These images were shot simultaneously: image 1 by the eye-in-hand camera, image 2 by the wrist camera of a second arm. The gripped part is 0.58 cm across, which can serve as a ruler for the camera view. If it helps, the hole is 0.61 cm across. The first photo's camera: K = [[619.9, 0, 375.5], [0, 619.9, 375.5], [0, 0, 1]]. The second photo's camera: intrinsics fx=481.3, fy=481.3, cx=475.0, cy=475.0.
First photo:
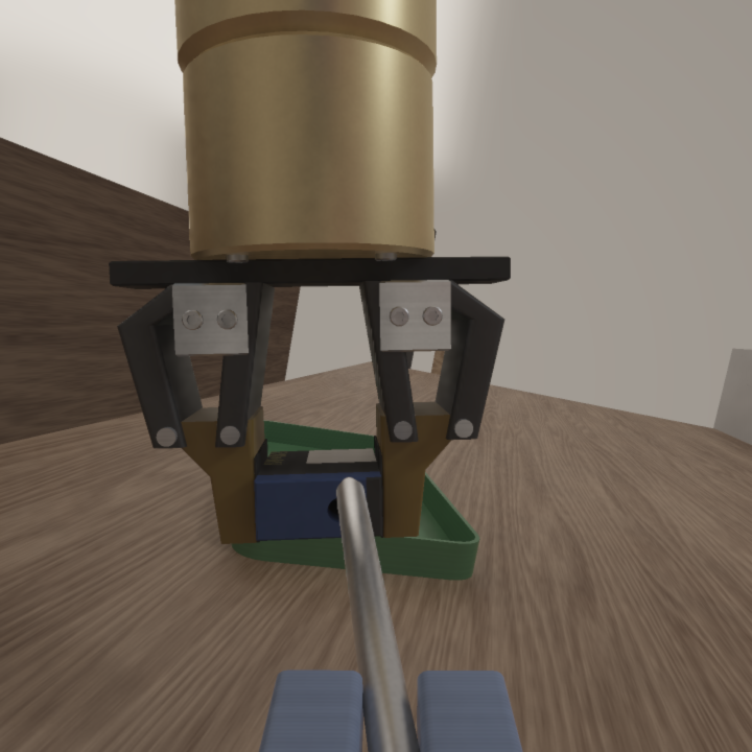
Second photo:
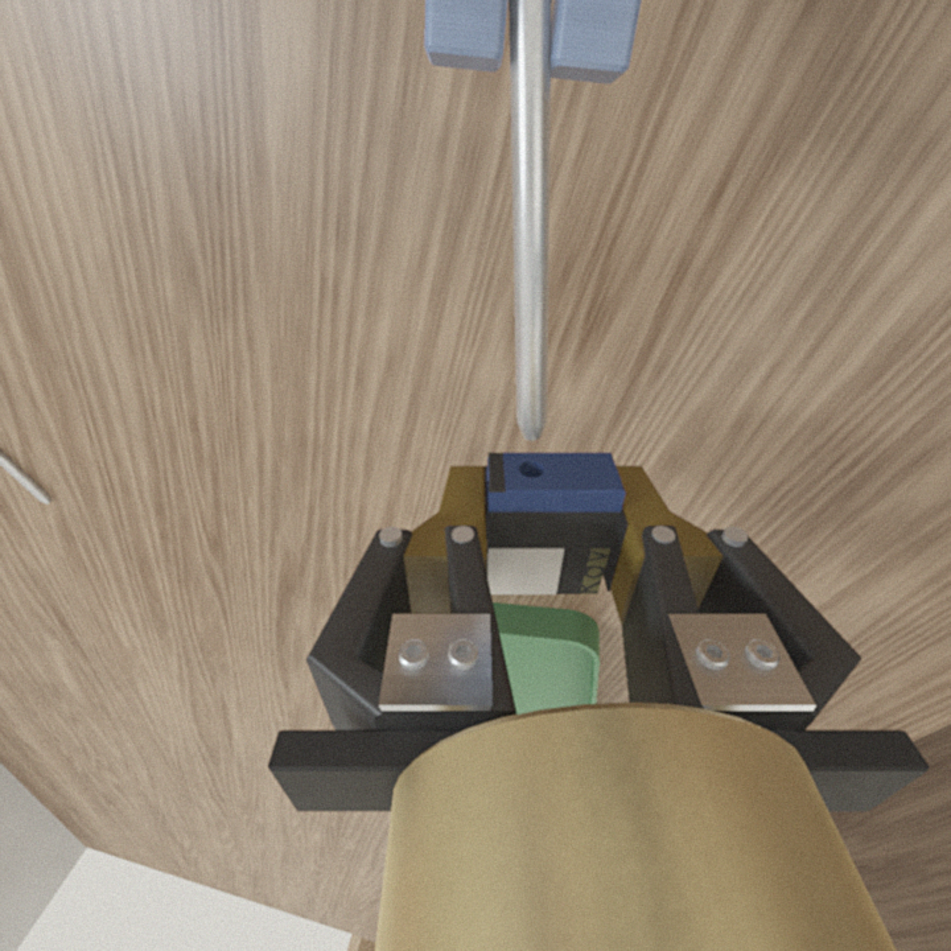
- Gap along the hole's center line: 16.6 mm
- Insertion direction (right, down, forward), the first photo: [-0.06, -0.06, 1.00]
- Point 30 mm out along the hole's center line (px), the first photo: (340, 553)
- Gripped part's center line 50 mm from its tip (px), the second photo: (530, 125)
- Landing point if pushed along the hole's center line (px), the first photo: (347, 467)
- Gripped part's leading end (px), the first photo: (348, 484)
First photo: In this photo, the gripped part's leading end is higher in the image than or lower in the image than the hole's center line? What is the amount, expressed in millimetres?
Higher, 10.3 mm
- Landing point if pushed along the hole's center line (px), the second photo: (526, 499)
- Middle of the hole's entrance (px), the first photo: (340, 510)
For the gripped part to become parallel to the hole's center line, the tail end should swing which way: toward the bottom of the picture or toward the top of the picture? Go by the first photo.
Up
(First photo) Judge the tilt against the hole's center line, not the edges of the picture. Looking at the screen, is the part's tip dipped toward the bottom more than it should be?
No
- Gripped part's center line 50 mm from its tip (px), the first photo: (377, 654)
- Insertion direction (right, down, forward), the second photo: [0.00, 0.76, 0.65]
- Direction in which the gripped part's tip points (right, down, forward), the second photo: [0.06, 0.89, 0.45]
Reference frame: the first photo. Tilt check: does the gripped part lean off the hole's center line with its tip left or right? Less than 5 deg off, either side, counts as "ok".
ok
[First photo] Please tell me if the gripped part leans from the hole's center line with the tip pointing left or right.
Left
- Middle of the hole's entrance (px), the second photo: (531, 469)
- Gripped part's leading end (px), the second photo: (532, 437)
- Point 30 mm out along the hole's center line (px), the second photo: (543, 349)
